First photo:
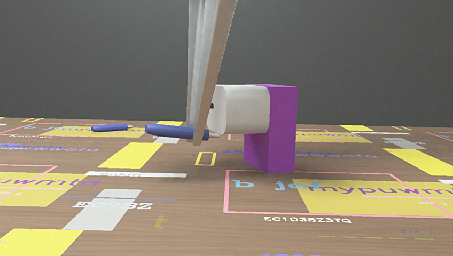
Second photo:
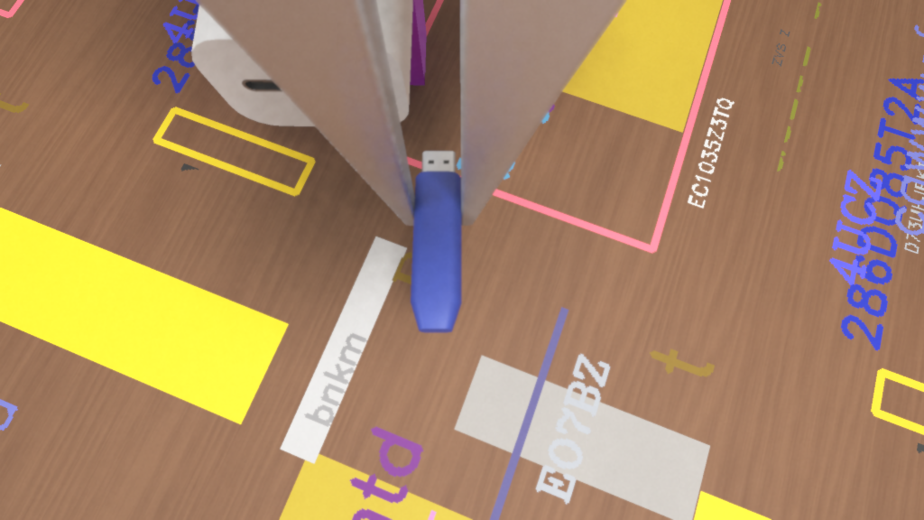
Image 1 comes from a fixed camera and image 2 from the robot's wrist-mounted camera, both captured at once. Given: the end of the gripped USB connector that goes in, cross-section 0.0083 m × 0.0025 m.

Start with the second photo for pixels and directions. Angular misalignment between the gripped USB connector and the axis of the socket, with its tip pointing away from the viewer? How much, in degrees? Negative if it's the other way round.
6.8
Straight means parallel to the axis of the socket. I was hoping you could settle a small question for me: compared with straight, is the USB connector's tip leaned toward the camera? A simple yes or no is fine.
No
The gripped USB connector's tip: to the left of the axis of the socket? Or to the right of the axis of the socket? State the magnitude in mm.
Right, 39.5 mm
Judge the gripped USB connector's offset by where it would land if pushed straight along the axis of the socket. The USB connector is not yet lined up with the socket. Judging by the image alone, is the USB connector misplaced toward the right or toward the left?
Toward the right
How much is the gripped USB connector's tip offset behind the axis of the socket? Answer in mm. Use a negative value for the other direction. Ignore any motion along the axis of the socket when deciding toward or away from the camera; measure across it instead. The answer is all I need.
5.3
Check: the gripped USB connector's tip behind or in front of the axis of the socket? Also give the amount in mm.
Behind, 5.3 mm
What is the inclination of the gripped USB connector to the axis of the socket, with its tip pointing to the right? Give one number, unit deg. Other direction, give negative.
1.4
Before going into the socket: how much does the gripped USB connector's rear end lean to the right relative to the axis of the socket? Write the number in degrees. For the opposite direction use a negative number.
-1.4
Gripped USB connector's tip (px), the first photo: [217, 135]
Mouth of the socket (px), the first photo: [211, 105]
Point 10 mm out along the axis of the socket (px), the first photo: [197, 105]
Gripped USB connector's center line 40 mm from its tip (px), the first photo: [152, 129]
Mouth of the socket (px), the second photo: [266, 85]
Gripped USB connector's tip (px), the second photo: [439, 153]
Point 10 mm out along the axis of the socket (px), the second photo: [261, 127]
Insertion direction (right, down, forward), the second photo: [0.01, -0.97, 0.23]
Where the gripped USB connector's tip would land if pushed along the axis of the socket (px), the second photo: [439, 123]
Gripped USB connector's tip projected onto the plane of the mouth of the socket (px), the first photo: [229, 135]
